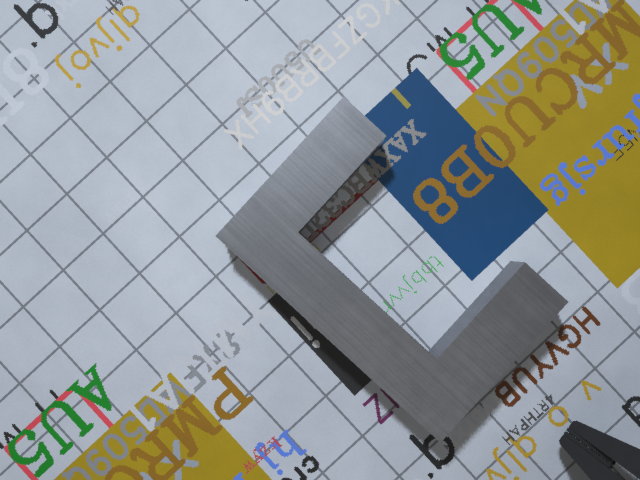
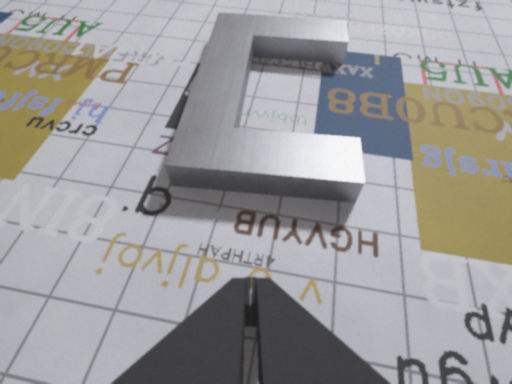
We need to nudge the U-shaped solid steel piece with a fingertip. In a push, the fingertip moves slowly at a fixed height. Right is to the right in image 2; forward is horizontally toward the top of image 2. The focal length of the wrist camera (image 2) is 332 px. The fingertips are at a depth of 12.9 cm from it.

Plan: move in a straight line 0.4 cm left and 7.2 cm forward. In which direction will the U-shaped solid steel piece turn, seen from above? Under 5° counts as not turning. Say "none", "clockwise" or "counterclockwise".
none

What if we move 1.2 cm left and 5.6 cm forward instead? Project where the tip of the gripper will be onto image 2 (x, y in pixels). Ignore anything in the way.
[228, 174]

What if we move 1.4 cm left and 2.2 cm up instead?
[209, 262]

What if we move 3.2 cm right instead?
[332, 286]

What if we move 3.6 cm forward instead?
[251, 208]
